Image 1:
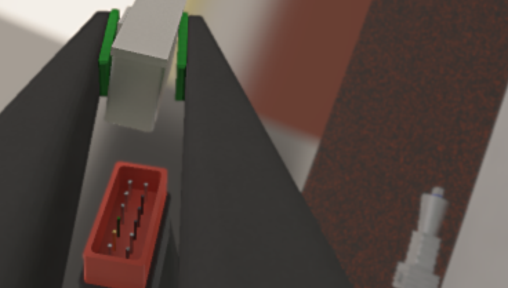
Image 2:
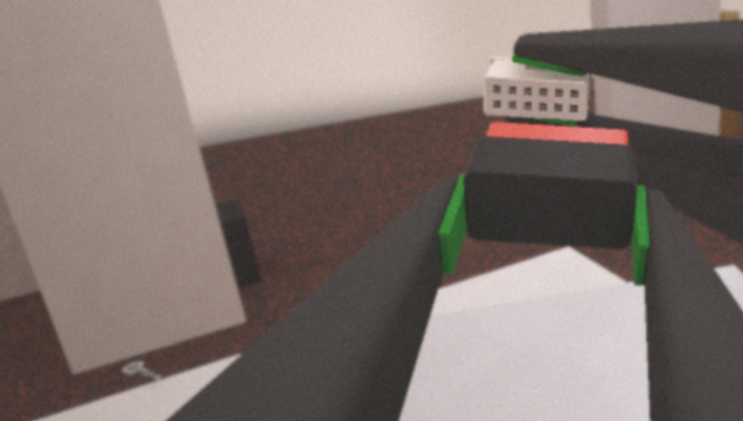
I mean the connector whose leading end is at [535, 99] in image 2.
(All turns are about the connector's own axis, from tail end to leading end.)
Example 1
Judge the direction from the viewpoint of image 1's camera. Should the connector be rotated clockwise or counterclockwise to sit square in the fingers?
counterclockwise
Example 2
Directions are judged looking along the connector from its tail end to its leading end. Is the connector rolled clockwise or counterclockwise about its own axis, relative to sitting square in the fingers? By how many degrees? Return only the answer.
clockwise, 6.7°
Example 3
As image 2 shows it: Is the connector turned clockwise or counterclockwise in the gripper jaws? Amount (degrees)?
counterclockwise, 6.7°
